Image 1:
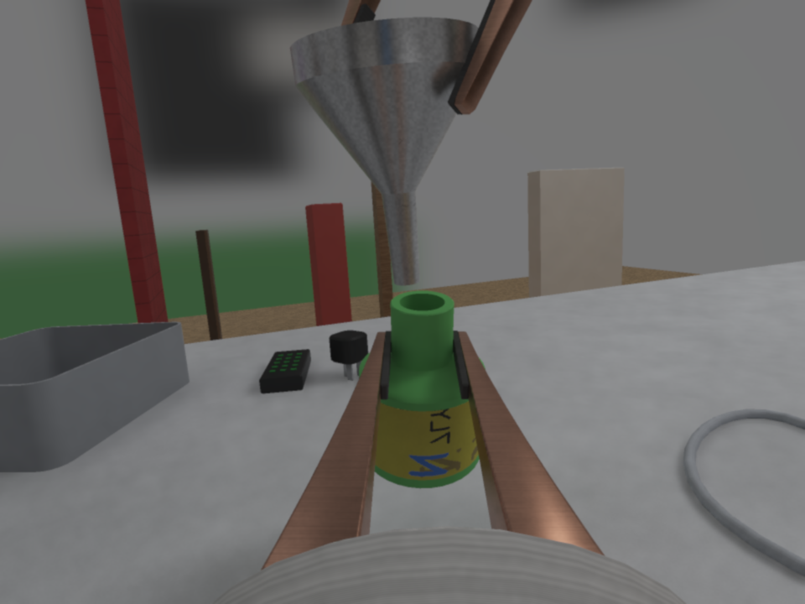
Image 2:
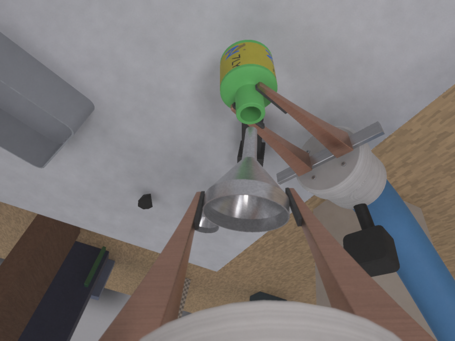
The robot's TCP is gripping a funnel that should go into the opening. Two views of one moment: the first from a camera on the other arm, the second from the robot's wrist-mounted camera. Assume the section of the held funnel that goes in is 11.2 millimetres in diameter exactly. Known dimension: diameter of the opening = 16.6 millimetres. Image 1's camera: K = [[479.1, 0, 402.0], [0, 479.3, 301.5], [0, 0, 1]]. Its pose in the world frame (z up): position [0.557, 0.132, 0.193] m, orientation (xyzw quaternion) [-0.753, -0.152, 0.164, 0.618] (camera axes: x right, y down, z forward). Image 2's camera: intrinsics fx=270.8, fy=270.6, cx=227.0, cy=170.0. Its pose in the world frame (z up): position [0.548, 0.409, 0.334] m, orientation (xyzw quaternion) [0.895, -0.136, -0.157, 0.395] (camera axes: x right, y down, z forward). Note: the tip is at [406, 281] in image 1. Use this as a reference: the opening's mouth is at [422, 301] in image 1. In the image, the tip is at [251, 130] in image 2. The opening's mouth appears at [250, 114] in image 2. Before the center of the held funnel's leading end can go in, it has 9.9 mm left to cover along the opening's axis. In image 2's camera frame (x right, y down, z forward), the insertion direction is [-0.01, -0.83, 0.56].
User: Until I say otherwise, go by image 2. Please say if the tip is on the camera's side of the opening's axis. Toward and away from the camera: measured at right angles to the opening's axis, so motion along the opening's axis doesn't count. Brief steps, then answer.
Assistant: Image 2: tip at [251, 130], opening at [250, 114]
Image 1: tip at [406, 281], opening at [422, 301]
Let g be the gap along the axis, d the offset away from image 2's camera, and s the offset to the right in image 2
s ≈ -0.5 mm
In image 2 it looks 12.6 mm out along the axis: 0.7 g + 0.71 d = 12.6
In image 1 it looks 6.9 mm out along the axis: 0.92 g - 0.3 d - 0.24 s = 6.9
Solving: g = 10.0 mm, d = 7.9 mm
So: No

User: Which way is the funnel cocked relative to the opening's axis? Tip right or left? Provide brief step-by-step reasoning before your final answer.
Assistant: Tip at [251, 130]
50 mm back along its center line: [247, 184]
If it were straight, that would be at [256, 184]
The difference has a component of 8.4 px left
At about 1.45 px/mm, that's 8.4 / 1.45 = 5.8 mm
Its rear end leans asin(5.8 / 50) = 7° that way, so its tip points right
So: Right
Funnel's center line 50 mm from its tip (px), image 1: [392, 128]
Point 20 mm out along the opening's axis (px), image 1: [422, 248]
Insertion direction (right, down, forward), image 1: [0.01, 0.92, 0.38]
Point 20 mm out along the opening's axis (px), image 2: [252, 133]
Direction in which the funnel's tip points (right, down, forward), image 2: [0.10, -0.82, 0.56]
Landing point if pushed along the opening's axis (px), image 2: [250, 121]
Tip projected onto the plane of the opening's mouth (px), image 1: [407, 308]
